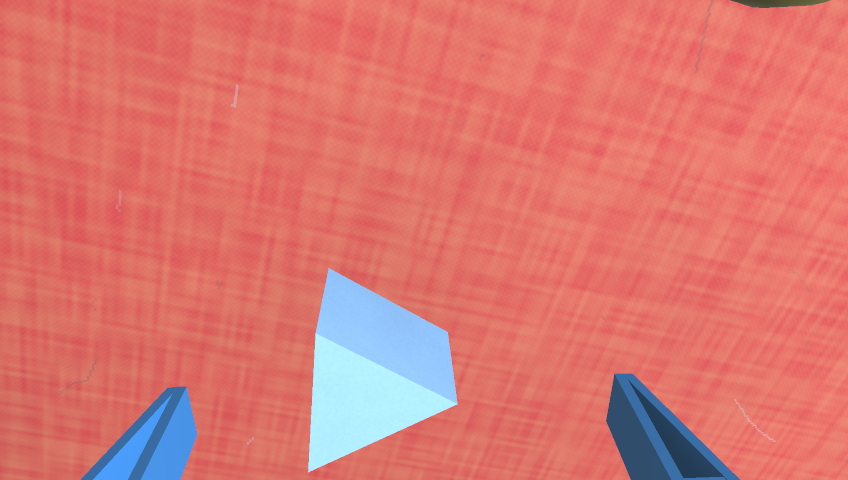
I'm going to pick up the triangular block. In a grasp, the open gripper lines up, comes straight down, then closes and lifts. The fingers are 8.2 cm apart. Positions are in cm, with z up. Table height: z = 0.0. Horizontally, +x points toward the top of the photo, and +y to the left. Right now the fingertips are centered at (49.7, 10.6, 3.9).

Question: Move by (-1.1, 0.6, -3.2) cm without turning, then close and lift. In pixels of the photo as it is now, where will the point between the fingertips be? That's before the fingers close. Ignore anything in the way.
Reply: (379, 351)

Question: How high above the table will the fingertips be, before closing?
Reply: 0.7 cm

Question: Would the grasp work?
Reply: Yes
